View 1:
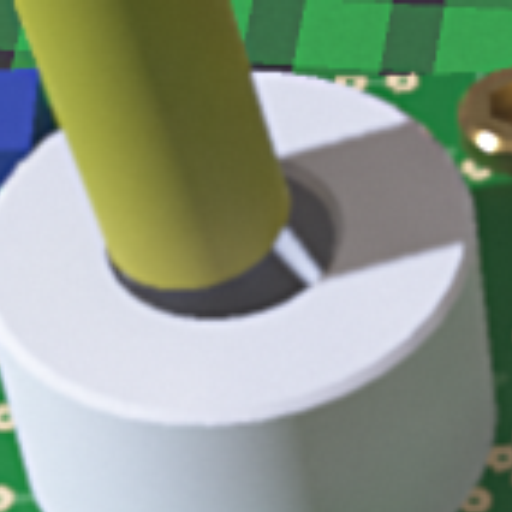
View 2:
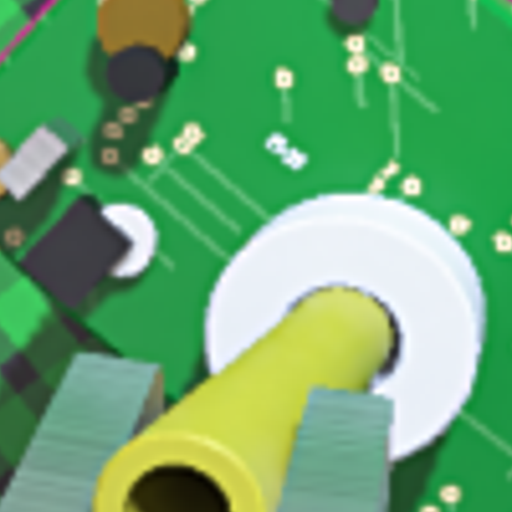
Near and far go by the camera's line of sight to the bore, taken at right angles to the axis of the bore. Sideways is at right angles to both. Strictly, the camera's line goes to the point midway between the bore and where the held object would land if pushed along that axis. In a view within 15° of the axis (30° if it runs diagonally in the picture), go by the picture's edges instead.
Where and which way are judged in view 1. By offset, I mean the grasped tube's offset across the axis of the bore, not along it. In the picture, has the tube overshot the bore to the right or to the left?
It has overshot to the left.
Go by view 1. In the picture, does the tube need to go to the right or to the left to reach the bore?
It needs to go to the right.
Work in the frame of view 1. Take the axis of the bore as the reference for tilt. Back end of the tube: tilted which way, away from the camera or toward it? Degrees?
Toward the camera, 3°
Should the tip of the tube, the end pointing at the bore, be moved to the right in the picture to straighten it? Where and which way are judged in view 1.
No
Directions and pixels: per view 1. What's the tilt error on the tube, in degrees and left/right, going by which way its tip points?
6° right
